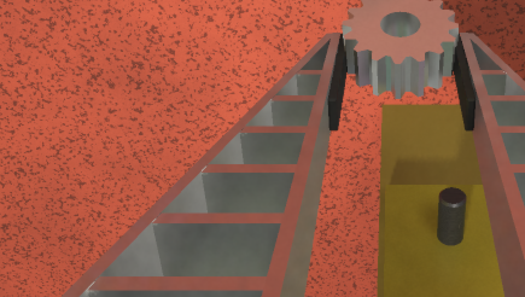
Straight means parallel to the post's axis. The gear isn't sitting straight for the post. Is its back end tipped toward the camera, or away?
Toward

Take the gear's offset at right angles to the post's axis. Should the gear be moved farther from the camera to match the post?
Yes

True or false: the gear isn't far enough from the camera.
True

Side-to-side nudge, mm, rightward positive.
17.7 mm

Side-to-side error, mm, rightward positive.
-17.7 mm

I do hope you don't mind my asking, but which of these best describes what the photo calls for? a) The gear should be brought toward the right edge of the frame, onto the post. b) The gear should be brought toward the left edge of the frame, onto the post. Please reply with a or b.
a
